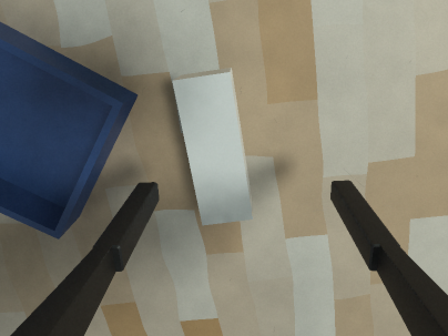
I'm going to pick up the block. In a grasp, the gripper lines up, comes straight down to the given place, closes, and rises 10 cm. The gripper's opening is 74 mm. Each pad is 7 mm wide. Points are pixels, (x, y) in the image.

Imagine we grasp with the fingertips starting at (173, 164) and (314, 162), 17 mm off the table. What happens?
It's held firmly, and lifts cleanly.
